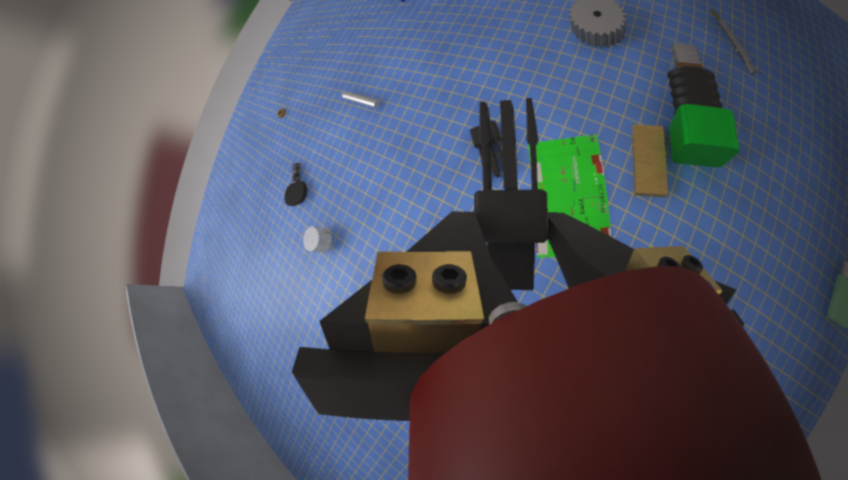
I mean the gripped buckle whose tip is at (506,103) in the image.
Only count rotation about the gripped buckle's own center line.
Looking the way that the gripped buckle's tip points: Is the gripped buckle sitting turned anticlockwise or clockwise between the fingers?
anticlockwise
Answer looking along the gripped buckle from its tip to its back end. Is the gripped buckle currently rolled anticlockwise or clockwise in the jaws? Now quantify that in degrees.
22° clockwise
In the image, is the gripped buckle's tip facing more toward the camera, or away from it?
away
